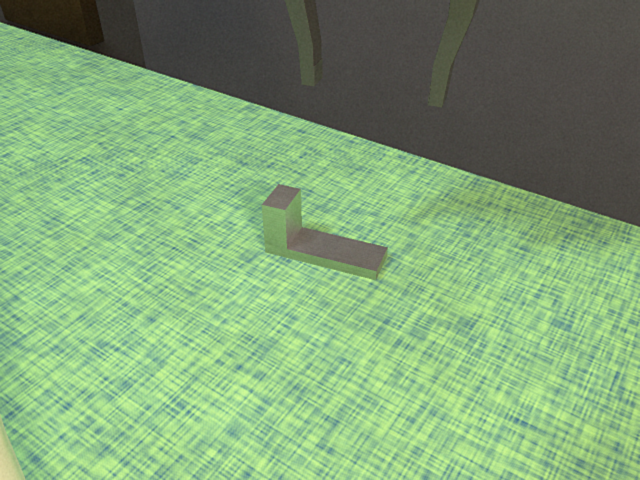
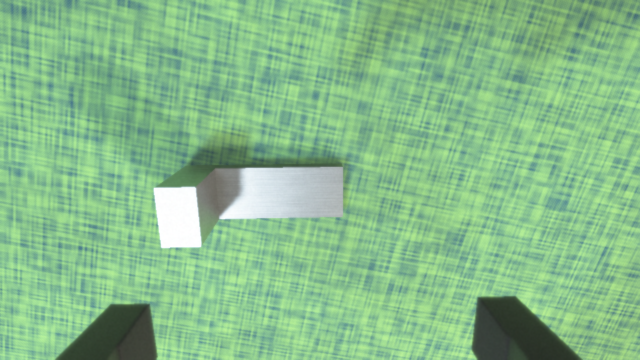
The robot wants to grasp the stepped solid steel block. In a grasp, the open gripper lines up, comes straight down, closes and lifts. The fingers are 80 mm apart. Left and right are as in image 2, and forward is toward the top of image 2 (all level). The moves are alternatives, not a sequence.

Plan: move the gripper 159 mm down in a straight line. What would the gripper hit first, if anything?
The stepped solid steel block

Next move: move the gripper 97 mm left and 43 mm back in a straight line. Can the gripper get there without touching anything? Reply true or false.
true

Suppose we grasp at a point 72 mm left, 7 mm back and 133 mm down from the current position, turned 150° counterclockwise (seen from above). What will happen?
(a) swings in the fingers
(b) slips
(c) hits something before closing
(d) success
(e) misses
d
